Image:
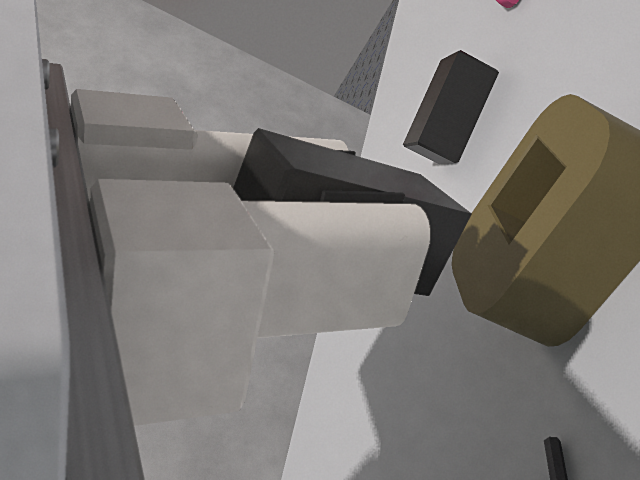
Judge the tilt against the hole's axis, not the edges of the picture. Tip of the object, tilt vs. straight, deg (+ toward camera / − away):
-21°
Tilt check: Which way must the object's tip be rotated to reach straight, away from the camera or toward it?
The tip must be rotated 21° toward the camera.
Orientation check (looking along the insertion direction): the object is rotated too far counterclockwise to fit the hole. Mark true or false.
True
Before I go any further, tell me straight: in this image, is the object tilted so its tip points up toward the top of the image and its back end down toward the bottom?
Yes
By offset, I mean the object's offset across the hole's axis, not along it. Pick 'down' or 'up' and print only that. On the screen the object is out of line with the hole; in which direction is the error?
down
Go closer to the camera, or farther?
Farther.
